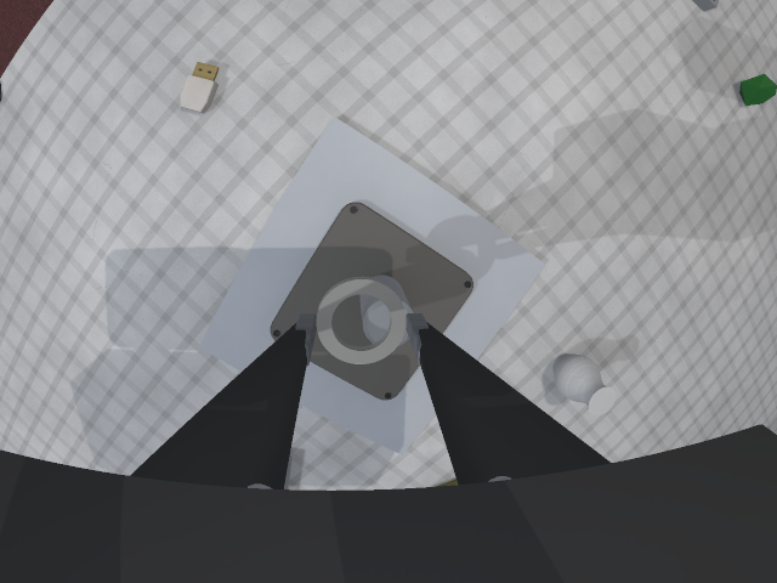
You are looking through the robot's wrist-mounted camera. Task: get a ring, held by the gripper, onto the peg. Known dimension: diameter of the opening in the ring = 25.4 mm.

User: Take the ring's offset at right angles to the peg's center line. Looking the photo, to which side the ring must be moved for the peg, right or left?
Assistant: Right
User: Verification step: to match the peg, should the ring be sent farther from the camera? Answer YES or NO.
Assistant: YES
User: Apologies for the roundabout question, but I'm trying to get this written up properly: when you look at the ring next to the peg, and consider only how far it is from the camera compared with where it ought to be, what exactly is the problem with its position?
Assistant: It's too close to the camera
